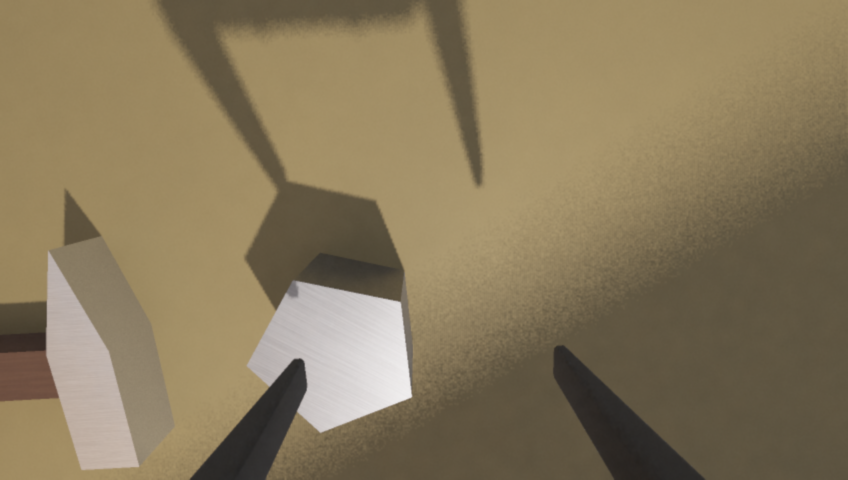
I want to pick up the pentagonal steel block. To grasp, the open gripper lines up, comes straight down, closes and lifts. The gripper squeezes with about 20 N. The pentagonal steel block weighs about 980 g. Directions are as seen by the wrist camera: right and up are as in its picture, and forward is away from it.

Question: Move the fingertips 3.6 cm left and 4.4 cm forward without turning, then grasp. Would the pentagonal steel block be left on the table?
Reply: No

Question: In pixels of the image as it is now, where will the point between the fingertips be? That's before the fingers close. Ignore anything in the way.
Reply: (346, 335)

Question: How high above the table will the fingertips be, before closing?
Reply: 2.4 cm
